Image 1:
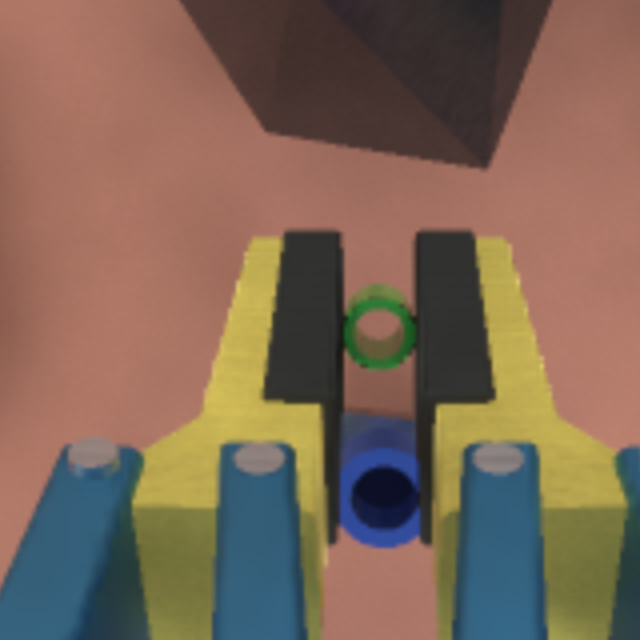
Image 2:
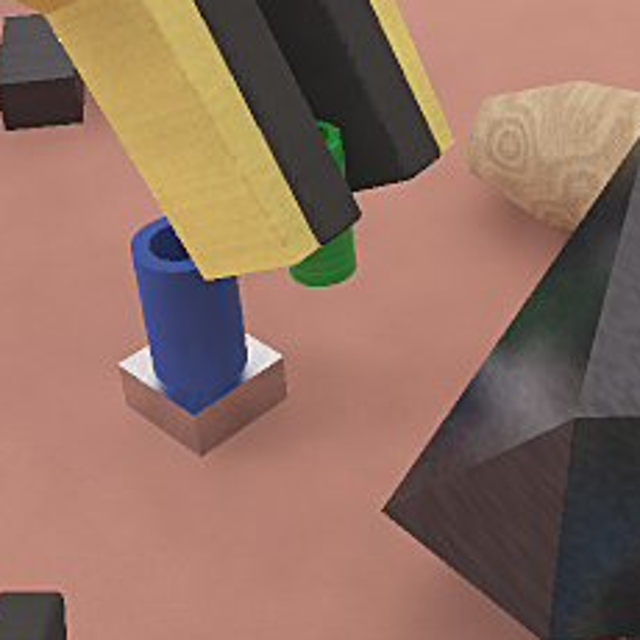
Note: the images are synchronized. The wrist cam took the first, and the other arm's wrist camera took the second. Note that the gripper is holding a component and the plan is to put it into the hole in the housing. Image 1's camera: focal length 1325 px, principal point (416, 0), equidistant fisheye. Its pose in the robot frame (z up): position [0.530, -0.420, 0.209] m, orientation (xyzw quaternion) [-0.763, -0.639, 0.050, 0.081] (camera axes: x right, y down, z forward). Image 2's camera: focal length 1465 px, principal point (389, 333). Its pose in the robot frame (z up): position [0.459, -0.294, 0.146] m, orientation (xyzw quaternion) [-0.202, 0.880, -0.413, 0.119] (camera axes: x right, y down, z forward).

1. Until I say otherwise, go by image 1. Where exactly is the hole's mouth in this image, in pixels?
(384, 498)

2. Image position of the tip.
(378, 317)

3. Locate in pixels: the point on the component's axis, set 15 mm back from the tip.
(379, 330)

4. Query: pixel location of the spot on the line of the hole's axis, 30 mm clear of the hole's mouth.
(385, 547)

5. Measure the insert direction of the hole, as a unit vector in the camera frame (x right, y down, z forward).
[-0.03, 0.19, 0.98]

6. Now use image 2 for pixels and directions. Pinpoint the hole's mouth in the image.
(181, 241)

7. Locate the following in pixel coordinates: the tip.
(323, 267)

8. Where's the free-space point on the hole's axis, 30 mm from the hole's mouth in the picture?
(149, 45)

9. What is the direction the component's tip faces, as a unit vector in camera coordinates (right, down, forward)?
[0.09, 0.79, 0.60]

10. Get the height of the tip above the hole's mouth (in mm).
6 mm

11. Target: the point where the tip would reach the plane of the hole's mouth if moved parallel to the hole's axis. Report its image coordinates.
(326, 302)

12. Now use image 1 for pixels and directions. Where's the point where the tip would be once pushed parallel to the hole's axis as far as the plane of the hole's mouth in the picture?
(378, 314)

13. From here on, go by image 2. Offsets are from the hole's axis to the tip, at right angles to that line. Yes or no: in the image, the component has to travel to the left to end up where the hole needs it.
Yes

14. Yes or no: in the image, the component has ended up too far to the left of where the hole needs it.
No

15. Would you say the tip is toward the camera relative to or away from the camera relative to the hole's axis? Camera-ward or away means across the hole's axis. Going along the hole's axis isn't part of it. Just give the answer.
toward

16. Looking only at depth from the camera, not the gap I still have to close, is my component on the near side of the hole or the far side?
It's on the near side.

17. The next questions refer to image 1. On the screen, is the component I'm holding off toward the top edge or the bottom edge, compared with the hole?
top

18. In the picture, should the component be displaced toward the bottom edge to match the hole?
Yes
